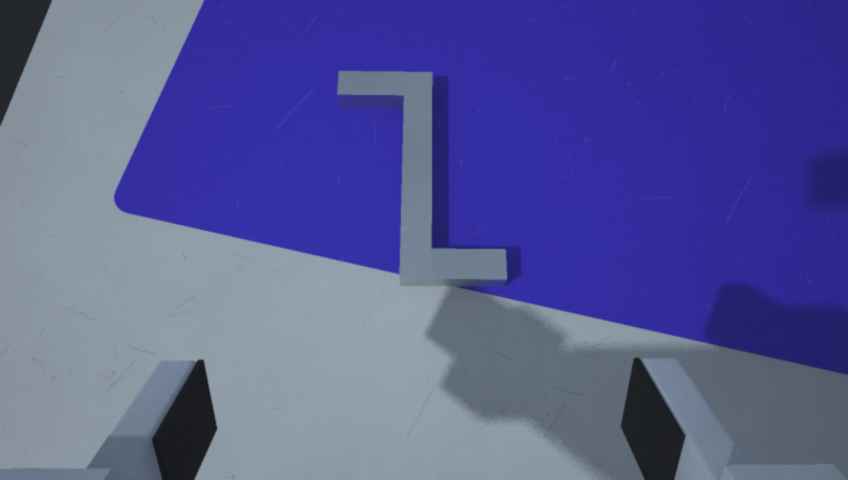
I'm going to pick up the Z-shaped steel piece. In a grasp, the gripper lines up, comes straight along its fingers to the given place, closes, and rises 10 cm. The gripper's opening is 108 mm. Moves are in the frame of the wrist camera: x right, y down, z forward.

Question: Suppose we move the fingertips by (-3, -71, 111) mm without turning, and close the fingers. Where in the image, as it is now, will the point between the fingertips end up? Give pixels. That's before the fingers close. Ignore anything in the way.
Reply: (414, 171)

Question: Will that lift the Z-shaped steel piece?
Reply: No

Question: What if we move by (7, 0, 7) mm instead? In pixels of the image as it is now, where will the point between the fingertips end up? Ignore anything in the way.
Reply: (444, 386)

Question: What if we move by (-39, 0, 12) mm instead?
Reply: (280, 382)
